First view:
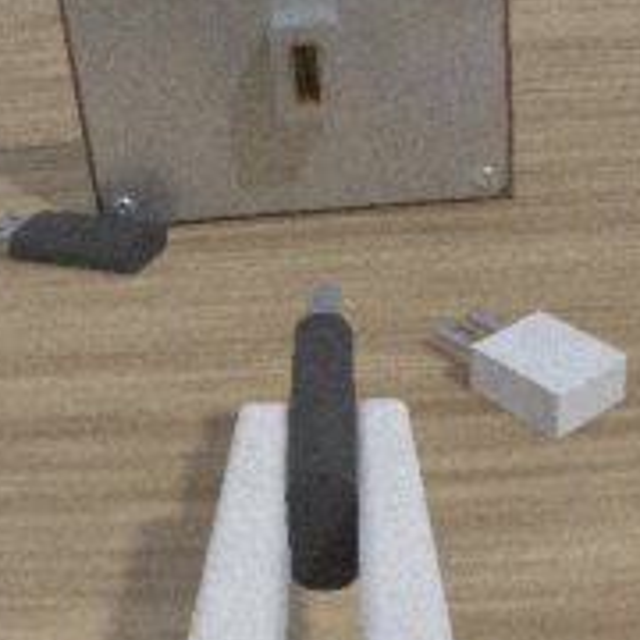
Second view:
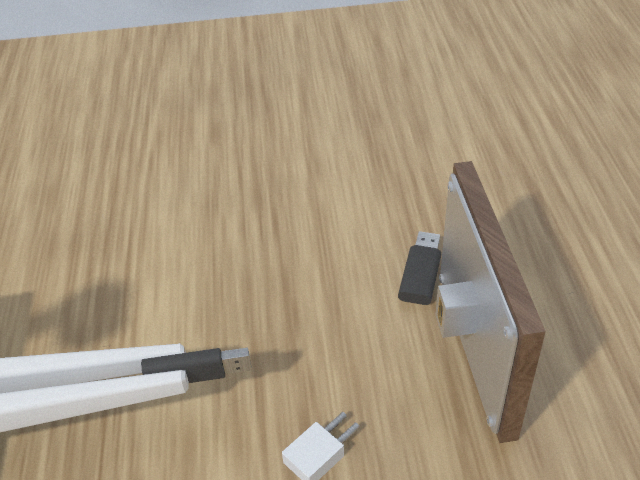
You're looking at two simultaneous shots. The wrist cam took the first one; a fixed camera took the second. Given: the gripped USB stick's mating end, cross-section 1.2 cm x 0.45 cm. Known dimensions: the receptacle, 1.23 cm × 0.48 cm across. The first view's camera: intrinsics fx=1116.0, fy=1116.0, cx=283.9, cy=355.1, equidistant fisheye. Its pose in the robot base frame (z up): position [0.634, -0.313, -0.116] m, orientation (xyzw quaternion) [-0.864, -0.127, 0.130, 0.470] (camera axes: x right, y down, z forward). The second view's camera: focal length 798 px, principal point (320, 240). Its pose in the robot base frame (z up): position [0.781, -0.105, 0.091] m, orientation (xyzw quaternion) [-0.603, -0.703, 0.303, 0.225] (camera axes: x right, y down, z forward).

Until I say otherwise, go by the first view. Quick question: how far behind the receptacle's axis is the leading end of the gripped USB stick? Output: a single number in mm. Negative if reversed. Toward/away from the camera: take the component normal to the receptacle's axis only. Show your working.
The first view: tip at (325, 320), receptacle at (306, 74)
The second view: tip at (249, 358), receptacle at (440, 312)
Let g be the gap along the axis, d the offset away from the first view's camera, and s the offset to the right in the first view
s ≈ 4.2 mm
In the first view it looks 34.6 mm out along the axis: 0.3 g + 0.95 d - 0.03 s = 34.6
In the second view it looks 85.4 mm out along the axis: 0.98 g + 0.17 d - 0.1 s = 85.4
Solving: g = 85.9 mm, d = 9.4 mm
Answer: 9.4
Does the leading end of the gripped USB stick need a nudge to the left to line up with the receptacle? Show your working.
Tip at (325, 320), receptacle at (306, 74)
Gap along the axis ≈ 86.0 mm
Pushed straight in, it lands at (325, 116)
Its miss has a component of 20.2 px to the right
Scale that way ≈ 4.79 px/mm
Offset = 20.2 / 4.79 = 4.2 mm
Answer: Yes
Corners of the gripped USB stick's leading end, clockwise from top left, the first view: (307, 284), (339, 283), (342, 356), (311, 357)
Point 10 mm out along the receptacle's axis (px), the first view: (305, 89)
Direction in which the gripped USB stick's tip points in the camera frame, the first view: [0.03, -0.53, 0.85]
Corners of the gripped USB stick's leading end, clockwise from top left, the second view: (248, 347), (250, 362), (251, 370), (248, 355)
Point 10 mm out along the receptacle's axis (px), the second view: (418, 315)
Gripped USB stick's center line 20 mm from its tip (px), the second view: (204, 365)
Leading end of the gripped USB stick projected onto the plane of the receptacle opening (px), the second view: (440, 331)
